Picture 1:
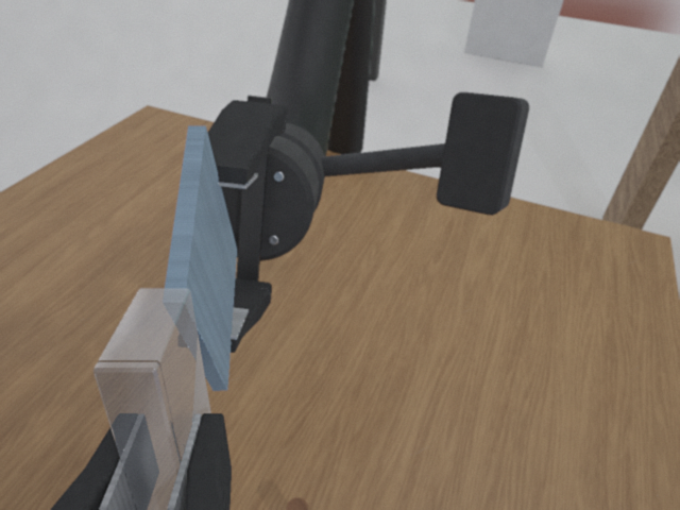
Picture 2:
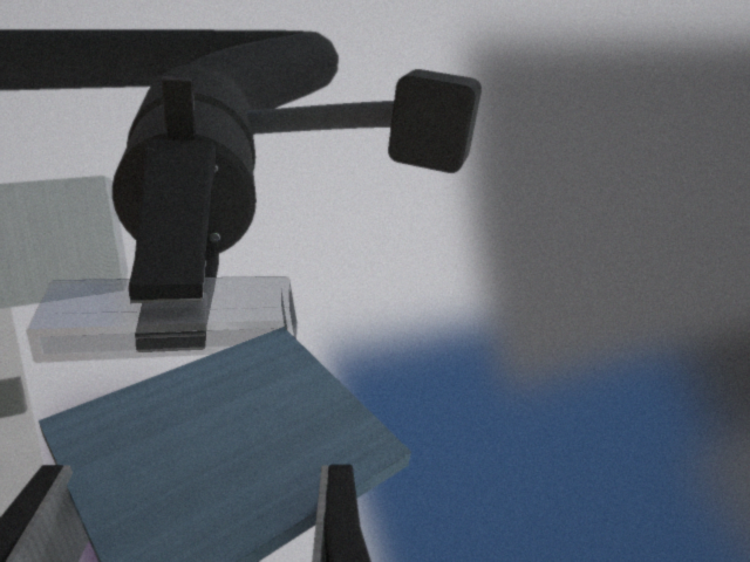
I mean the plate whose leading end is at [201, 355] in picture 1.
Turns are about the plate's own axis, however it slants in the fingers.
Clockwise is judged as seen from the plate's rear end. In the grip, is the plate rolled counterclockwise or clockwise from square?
Clockwise
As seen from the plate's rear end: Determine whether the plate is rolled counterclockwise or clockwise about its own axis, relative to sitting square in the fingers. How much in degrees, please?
9° clockwise
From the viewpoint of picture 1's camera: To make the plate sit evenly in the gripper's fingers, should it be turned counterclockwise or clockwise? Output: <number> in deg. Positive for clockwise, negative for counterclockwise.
9
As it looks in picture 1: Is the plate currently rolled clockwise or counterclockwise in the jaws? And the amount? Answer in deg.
9° counterclockwise
